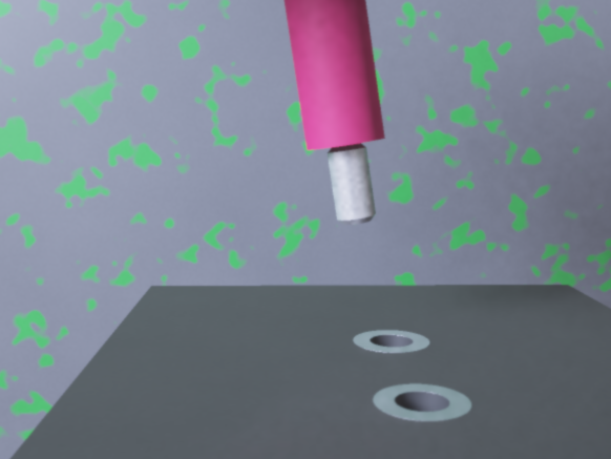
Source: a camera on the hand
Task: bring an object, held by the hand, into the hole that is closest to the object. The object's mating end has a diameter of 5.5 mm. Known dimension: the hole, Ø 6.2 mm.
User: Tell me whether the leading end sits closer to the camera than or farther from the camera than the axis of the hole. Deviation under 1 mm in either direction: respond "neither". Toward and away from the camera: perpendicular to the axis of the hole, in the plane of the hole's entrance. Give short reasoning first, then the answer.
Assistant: Leading end at (357, 222), hole at (391, 341)
Gap along the axis ≈ 17.0 mm
Pushed straight in, it lands at (355, 339)
Its miss has a component of 0.2 px farther from the camera
Scale that way ≈ 2.04 px/mm
Offset = 0.2 / 2.04 = 0.1 mm
Answer: neither
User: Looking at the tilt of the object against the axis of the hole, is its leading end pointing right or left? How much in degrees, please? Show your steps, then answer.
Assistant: Leading end at (357, 222)
30 mm back along its center line: (325, 3)
If it were straight, that would be at (361, 1)
The difference has a component of 35.5 px left
At about 7.42 px/mm, that's 35.5 / 7.42 = 4.8 mm
Its rear end leans asin(4.8 / 30) = 9° that way, so its leading end points right
Answer: 9 degrees right
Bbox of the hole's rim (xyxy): [369, 334, 413, 347]
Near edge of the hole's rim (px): (391, 347)
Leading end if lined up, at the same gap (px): (394, 223)
